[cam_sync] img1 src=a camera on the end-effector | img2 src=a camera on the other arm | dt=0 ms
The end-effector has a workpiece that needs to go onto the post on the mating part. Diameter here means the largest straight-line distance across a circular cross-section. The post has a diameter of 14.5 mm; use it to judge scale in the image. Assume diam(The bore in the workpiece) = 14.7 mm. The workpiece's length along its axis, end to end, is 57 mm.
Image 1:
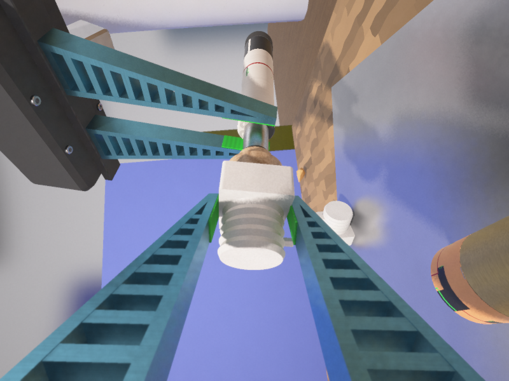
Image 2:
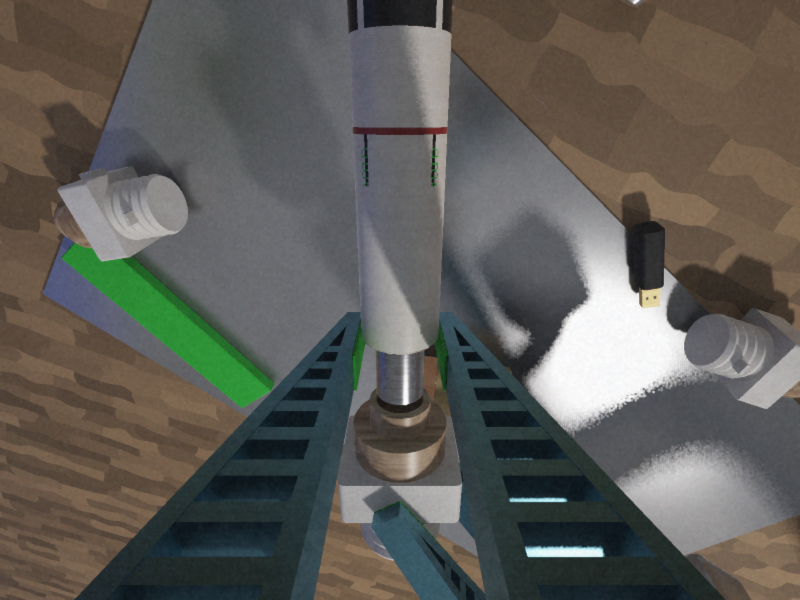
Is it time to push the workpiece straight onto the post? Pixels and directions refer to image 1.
Yes. It's lined up and straight, so slide it straight on.
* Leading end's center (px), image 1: (255, 158)
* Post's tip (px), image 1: (255, 154)
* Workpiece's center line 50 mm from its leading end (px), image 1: (251, 244)
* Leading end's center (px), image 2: (399, 397)
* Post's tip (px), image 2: (399, 389)
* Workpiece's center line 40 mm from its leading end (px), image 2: (400, 492)
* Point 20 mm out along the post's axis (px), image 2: (399, 440)
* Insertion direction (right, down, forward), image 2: [0.00, -0.91, -0.40]
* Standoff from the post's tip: 3 mm
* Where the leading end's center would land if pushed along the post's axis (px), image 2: (399, 390)
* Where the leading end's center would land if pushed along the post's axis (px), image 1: (255, 154)
